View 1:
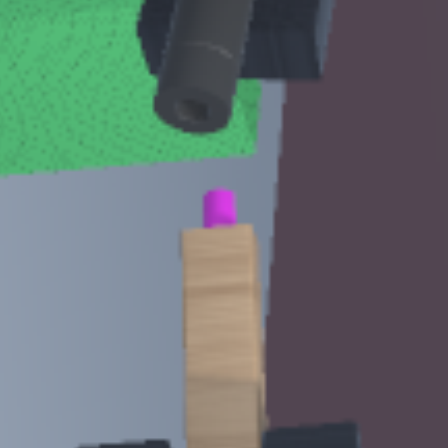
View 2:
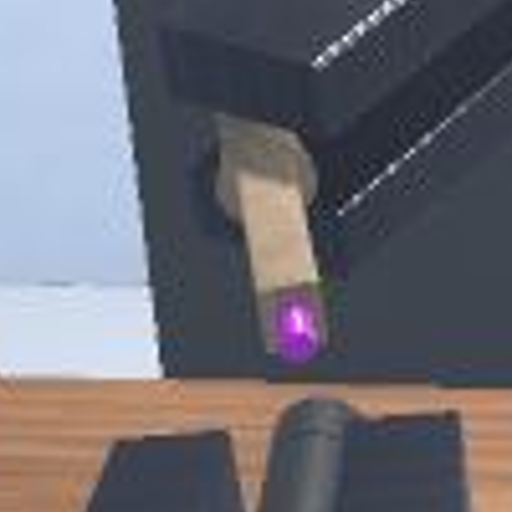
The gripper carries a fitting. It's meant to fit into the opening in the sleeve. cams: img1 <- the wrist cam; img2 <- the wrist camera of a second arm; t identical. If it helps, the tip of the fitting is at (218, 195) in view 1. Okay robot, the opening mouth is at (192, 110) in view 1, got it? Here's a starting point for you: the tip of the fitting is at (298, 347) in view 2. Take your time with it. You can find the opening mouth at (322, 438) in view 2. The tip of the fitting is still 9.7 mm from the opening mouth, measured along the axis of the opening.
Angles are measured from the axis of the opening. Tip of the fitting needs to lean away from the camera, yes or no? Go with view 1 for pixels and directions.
Yes
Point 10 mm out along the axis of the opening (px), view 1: (176, 182)
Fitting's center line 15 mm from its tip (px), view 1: (223, 323)
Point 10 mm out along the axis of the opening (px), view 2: (331, 382)
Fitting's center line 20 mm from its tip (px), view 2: (276, 233)
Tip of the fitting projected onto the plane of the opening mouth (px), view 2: (287, 401)
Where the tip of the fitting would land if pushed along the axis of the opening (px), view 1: (232, 125)

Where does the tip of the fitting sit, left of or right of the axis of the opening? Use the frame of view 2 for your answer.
Left
